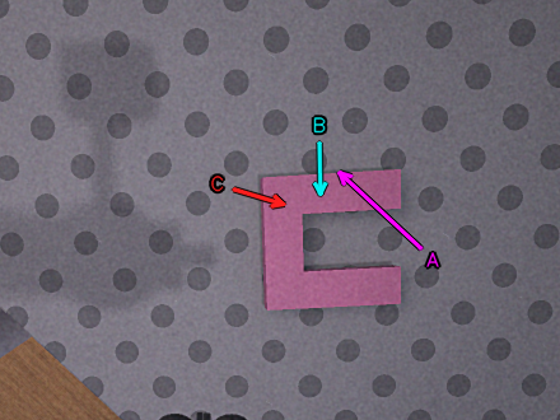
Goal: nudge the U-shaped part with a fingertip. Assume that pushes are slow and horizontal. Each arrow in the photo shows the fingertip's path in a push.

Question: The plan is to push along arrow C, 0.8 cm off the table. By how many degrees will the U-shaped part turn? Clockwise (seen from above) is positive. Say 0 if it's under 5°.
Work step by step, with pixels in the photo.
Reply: The push goes from (234, 189) to (283, 204).
In the photo, it goes mostly right.
The center of mass is at (321, 241).
The push's line passes above the center of mass.
Pushing right, above the center of mass, turns it clockwise.
Answer: 13
